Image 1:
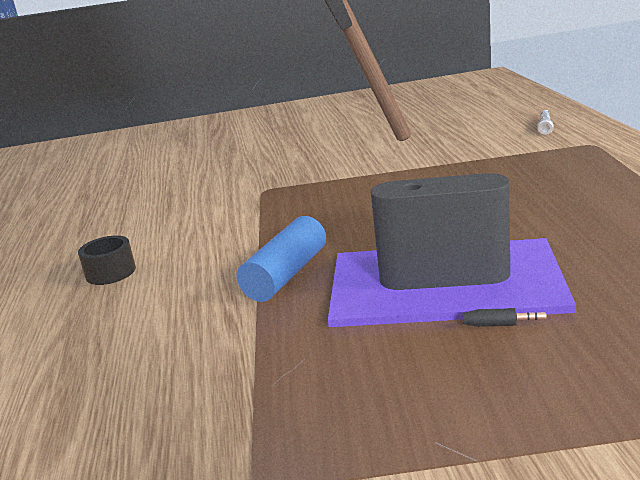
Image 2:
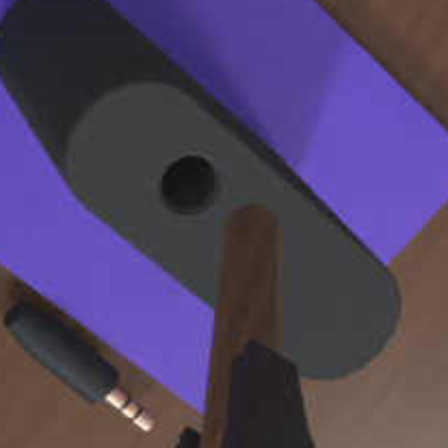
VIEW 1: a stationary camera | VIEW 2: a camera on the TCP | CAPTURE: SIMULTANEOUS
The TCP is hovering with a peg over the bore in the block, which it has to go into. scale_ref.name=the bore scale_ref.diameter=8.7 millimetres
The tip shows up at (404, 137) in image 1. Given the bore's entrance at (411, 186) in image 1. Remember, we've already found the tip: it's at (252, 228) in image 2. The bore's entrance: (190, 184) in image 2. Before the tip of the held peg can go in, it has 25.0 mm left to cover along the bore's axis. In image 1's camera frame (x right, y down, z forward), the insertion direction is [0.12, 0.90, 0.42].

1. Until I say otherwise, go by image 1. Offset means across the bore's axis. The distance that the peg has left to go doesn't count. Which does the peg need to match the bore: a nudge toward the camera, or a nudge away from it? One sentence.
It needs a nudge toward the camera.
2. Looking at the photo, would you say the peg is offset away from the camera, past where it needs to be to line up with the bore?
Yes
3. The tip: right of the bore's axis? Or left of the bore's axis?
Left
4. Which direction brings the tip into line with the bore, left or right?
Right
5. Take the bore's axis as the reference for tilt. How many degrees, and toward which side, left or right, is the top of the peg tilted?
19.7 degrees, left
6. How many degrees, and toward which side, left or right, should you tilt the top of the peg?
19.7 degrees, right
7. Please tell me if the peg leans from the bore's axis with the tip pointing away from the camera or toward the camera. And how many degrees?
Away, 9.3 degrees
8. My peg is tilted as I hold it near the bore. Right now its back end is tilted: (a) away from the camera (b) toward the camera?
b
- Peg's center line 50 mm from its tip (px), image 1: (361, 49)
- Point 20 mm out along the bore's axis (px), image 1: (409, 148)
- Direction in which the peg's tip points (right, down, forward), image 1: [0.46, 0.74, 0.49]
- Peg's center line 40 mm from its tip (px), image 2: (247, 331)
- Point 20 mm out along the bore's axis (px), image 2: (233, 237)
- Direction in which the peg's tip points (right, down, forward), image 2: [-0.01, -0.26, 0.96]
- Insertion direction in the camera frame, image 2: [-0.36, -0.37, 0.86]
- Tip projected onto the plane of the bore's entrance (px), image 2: (197, 162)
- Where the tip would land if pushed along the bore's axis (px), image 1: (408, 184)
